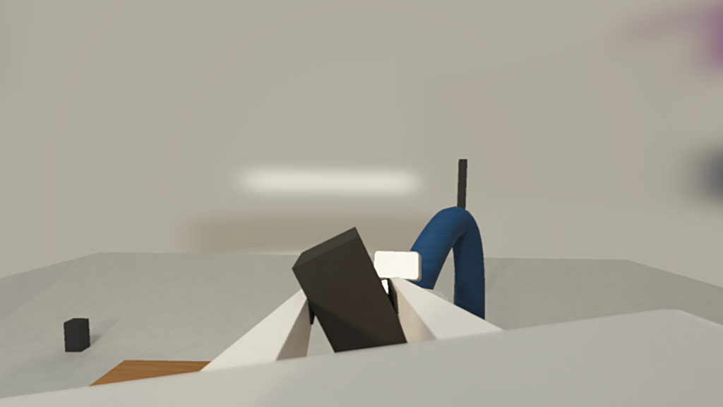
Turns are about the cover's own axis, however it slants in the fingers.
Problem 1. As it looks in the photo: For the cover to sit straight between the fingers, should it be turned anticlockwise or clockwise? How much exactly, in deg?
Clockwise, 20°
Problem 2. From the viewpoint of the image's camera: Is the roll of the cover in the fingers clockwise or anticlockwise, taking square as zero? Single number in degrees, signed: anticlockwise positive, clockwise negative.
20
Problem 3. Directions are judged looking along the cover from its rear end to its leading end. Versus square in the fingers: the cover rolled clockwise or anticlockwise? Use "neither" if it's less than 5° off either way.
Anticlockwise
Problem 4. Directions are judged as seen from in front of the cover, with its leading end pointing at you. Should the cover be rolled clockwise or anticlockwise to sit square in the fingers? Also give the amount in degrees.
Anticlockwise, 20°
